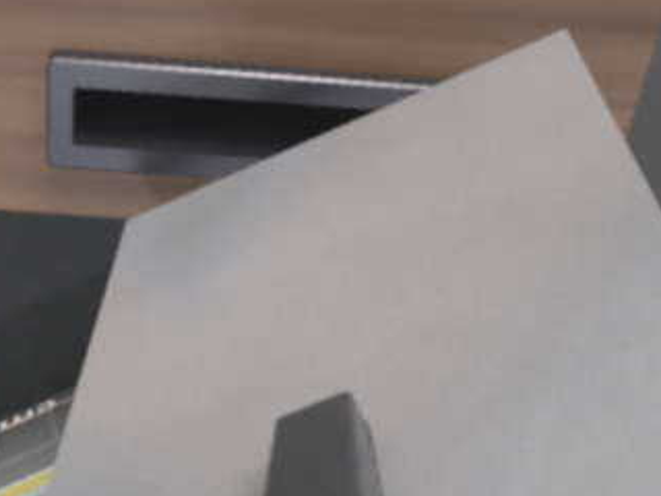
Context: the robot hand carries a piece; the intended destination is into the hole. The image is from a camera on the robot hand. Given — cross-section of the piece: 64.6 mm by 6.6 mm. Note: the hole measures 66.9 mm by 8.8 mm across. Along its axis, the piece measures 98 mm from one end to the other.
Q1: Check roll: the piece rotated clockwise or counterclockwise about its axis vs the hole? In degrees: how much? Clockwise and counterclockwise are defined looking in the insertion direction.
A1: Counterclockwise, 31°
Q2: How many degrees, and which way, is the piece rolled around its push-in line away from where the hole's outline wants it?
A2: 31° counterclockwise.
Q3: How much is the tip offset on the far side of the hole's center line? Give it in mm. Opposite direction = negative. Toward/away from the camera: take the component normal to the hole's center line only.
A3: -1.4
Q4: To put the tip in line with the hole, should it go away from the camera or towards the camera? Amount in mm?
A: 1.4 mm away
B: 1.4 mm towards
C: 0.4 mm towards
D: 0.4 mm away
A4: A
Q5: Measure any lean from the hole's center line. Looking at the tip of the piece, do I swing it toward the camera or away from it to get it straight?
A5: Toward
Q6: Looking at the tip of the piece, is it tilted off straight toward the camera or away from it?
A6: Away
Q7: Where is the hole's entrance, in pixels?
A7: (297, 133)
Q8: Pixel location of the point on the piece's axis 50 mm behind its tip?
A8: (347, 327)
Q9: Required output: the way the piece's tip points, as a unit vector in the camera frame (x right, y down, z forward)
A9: [0.08, -0.62, 0.78]
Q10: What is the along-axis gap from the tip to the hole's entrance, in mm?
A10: 13.5 mm
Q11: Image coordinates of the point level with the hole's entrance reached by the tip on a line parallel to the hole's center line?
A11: (331, 114)
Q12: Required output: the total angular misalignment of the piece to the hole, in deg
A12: 6°
